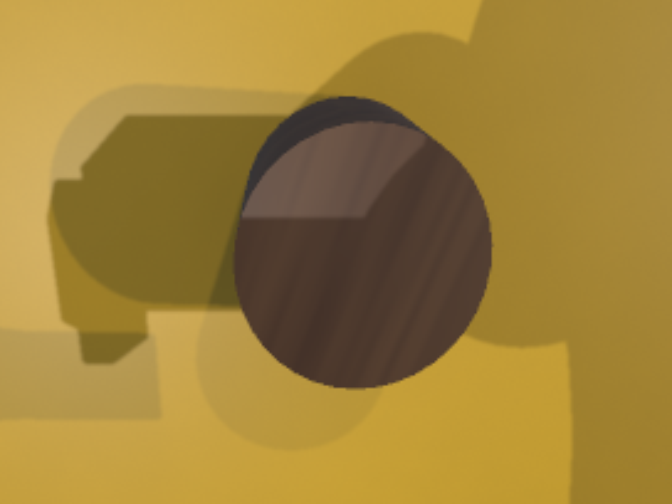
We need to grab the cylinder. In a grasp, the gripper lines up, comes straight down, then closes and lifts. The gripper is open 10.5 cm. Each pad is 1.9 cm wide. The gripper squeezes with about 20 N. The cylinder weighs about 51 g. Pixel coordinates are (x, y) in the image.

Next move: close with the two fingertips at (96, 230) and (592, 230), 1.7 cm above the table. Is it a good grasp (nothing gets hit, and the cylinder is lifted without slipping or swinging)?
Yes.
